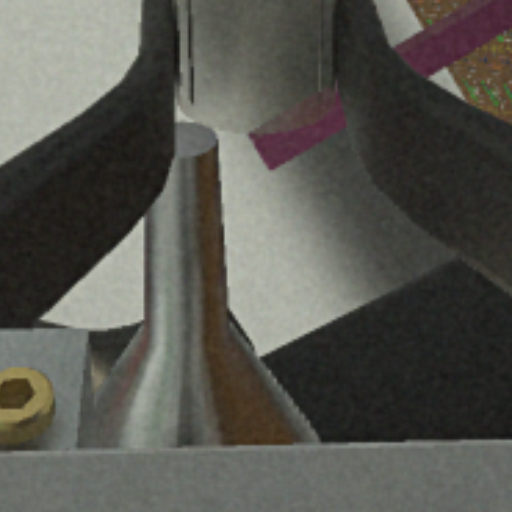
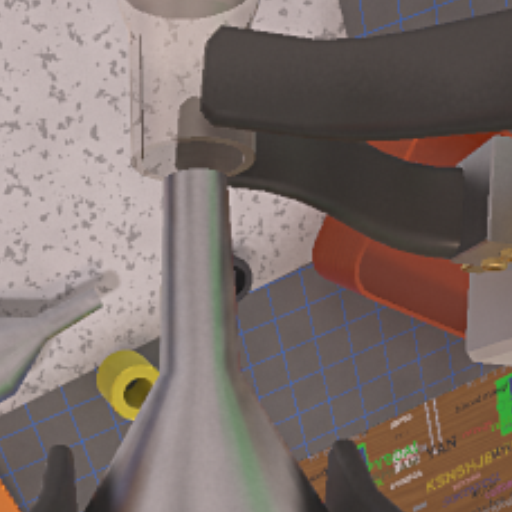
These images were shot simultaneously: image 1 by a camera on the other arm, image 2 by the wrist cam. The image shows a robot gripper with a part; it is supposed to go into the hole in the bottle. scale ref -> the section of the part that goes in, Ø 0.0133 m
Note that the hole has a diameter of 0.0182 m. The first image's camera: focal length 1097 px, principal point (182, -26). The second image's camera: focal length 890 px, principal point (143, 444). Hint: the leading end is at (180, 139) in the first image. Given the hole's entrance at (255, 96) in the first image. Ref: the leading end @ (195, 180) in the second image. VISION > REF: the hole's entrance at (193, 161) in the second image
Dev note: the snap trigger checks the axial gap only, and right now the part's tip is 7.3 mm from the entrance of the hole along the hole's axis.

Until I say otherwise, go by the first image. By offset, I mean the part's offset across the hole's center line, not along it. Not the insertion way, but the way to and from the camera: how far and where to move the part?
1.6 mm closer to the camera
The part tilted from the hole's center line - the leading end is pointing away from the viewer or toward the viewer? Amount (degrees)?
0°
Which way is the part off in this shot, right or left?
It's off to the left.
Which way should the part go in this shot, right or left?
It should go right.
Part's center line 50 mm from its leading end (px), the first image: (189, 420)
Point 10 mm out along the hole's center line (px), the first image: (255, 160)
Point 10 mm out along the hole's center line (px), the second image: (194, 216)
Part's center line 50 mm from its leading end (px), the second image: (202, 482)
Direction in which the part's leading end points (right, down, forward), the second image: [-0.02, -1.00, 0.05]
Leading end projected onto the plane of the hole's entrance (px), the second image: (194, 137)
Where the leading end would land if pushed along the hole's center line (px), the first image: (179, 92)
